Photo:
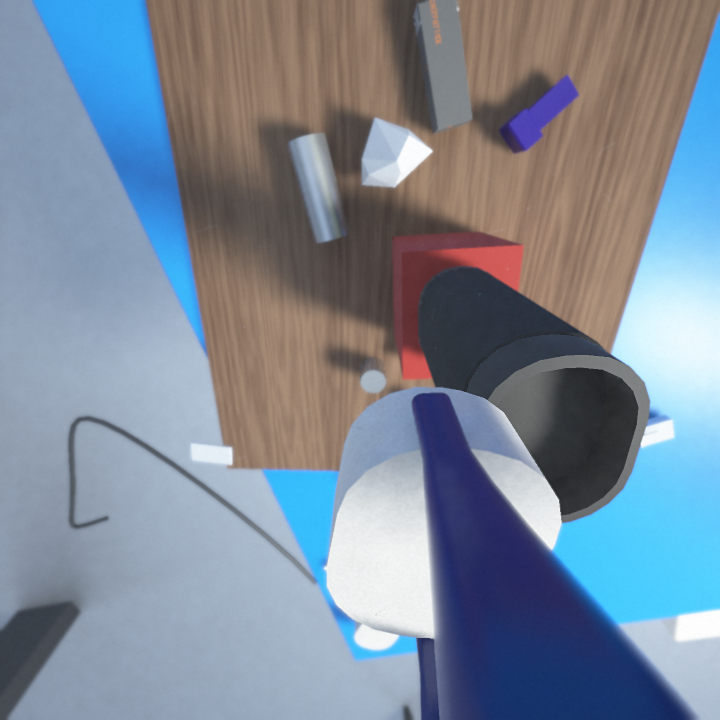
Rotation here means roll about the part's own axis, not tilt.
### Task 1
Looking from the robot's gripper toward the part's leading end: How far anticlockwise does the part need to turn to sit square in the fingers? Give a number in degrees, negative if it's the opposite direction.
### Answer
13

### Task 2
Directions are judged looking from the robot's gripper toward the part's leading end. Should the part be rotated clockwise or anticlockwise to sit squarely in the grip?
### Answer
anticlockwise

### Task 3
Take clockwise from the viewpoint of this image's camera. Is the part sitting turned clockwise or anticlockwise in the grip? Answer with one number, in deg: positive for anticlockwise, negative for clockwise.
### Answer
-13

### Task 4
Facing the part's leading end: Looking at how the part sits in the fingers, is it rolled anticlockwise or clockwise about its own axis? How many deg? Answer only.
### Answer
anticlockwise, 13°
